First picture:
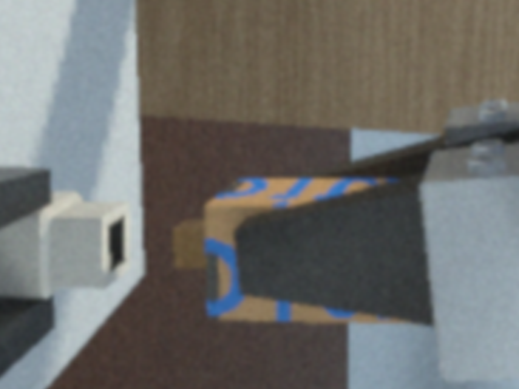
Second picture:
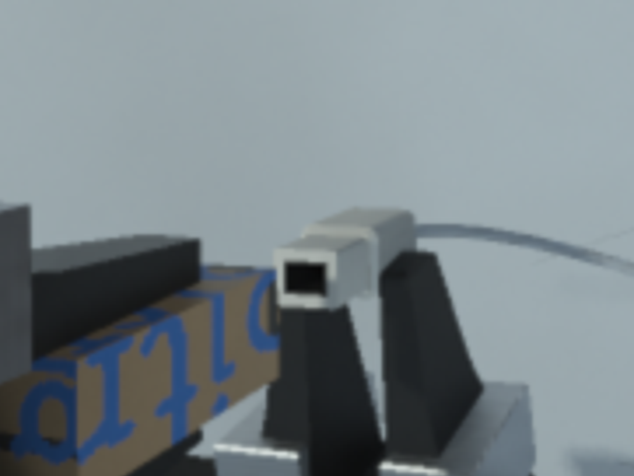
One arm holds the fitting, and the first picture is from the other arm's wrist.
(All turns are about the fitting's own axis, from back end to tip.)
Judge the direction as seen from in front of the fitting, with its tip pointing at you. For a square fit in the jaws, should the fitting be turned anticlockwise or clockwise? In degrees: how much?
0°
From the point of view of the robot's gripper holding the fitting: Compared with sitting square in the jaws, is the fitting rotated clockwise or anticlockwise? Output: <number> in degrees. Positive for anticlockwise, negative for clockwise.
0
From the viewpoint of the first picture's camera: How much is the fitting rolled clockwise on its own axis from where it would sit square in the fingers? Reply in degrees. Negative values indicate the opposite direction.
0
